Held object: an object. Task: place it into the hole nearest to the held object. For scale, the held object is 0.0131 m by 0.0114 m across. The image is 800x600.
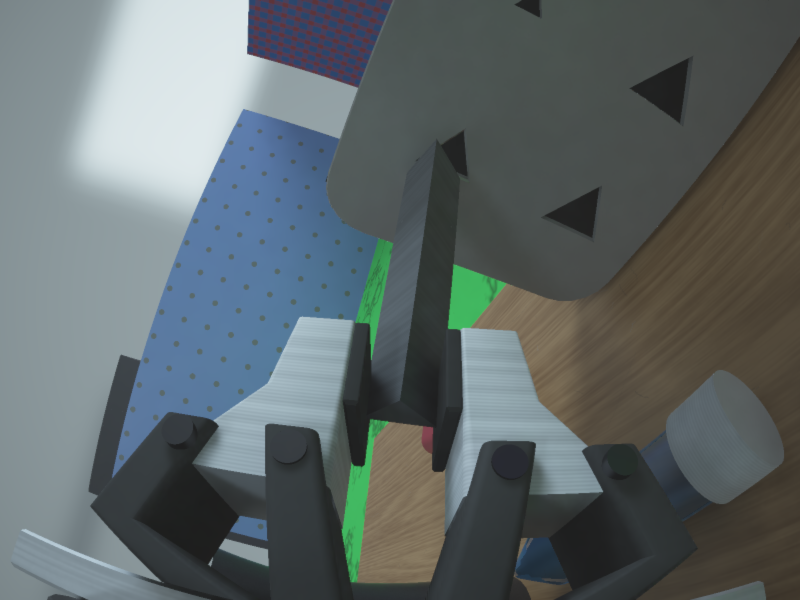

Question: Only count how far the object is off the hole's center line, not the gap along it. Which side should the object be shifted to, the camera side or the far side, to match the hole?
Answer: The camera side, 0.7 mm.
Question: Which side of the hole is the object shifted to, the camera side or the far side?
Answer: The far side, 0.7 mm.
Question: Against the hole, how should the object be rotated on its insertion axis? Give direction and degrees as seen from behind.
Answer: Clockwise 19°
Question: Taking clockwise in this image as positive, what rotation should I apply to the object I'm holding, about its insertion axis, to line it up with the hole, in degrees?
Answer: +19°
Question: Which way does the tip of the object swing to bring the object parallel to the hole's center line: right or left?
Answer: Left
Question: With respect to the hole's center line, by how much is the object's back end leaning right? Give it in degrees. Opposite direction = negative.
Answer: -5
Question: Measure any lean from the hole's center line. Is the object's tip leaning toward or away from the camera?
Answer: It's leaning toward the camera.
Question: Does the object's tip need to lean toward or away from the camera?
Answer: It needs to lean away from the camera.
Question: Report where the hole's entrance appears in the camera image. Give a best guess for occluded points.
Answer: [450, 158]
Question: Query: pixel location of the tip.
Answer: [434, 163]
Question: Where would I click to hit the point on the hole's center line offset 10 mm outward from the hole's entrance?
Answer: [451, 178]
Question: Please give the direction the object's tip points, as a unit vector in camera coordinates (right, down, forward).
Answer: [0.13, -0.84, 0.53]
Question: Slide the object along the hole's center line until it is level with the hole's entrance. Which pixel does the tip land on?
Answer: [434, 161]
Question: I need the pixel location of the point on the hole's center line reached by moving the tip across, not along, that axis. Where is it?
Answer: [450, 160]
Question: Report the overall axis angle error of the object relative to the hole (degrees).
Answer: 12°
